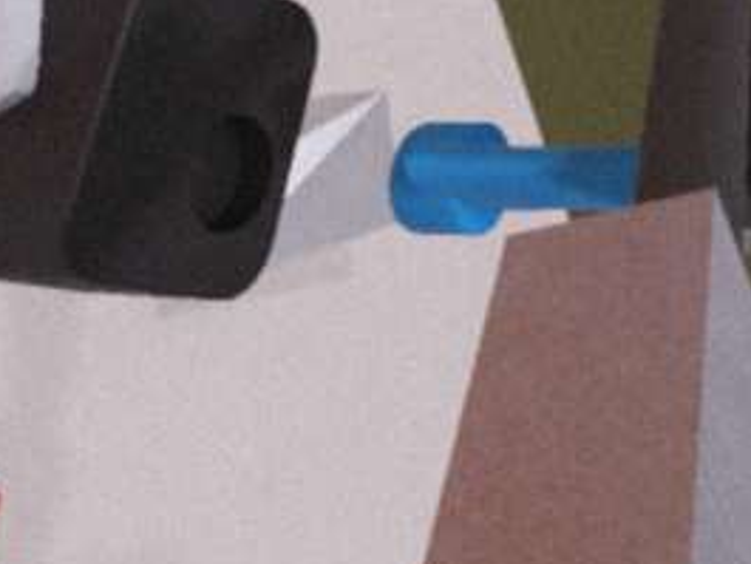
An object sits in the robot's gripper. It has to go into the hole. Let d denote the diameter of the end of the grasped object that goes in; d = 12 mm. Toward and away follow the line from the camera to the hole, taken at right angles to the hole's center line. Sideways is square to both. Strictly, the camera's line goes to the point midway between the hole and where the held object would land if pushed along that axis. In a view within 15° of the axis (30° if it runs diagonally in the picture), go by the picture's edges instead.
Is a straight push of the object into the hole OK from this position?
Yes. It's lined up and straight, so guide it straight in.
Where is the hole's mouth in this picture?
(233, 173)
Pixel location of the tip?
(420, 177)
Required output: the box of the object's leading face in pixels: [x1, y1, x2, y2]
[388, 124, 450, 231]
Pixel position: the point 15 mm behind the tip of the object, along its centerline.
(529, 178)
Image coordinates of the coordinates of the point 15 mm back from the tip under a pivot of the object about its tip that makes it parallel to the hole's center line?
(529, 178)
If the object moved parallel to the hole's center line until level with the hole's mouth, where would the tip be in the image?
(232, 174)
